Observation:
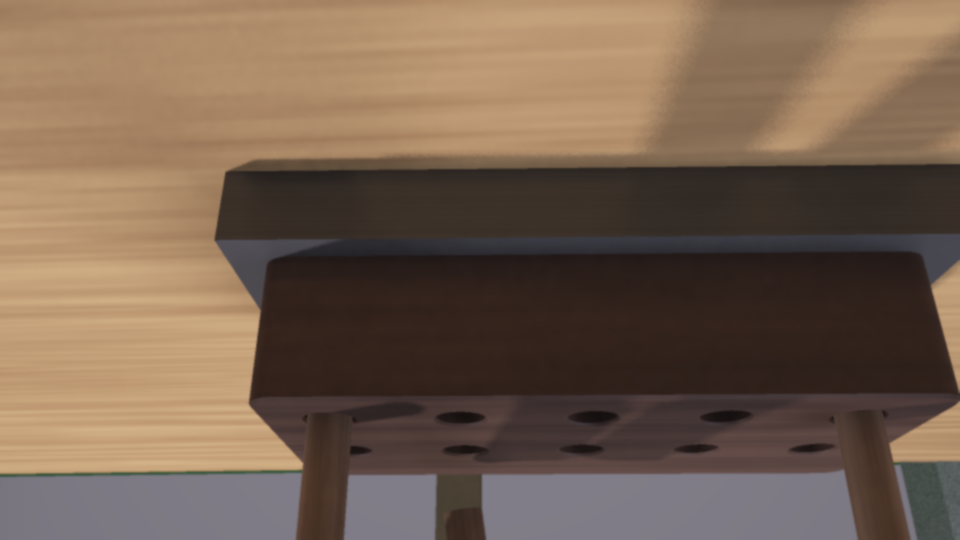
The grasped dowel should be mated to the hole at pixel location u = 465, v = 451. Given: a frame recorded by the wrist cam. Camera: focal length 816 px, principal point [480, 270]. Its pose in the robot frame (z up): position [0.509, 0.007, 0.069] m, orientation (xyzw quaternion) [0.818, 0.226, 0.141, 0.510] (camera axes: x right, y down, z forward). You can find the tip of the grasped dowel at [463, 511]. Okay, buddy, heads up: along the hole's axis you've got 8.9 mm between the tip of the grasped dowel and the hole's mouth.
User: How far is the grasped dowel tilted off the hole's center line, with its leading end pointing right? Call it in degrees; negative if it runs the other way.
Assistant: -7.9
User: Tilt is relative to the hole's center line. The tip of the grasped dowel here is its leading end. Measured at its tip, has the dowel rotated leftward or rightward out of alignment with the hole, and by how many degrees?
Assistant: Leftward, 7.9°
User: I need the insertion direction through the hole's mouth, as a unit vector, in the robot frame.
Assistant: [0.00, 0.00, -1.00]
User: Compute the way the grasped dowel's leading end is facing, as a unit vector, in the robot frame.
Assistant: [-0.13, -0.05, -0.99]
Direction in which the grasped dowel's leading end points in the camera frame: [-0.14, -0.90, 0.41]
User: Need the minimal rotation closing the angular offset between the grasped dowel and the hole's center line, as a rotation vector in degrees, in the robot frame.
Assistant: [3, -8, 0]
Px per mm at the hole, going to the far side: 1.4
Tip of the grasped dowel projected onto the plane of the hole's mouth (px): [463, 460]
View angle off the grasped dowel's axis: 81.8°
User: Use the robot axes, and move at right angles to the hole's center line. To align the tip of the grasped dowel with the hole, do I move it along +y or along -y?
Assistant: +y
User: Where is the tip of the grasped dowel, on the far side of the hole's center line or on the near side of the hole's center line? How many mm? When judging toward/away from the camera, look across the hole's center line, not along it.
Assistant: Far side, 7 mm
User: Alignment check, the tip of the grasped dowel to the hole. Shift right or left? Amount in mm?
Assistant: 0 mm
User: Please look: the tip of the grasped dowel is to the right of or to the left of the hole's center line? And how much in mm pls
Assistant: 0 mm
